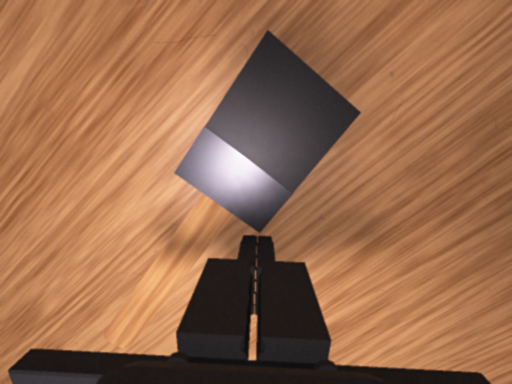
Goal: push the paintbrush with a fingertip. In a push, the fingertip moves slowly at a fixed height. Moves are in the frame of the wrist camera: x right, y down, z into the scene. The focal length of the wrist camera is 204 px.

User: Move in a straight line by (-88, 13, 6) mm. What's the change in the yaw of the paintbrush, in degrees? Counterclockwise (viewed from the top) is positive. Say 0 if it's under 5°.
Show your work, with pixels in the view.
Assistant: The push goes from (256, 255) to (105, 274).
In the view, it goes mostly left.
The center of mass is at (219, 201).
The push's line passes below the center of mass.
Pushing left, below the center of mass, turns it clockwise.
Answer: -24
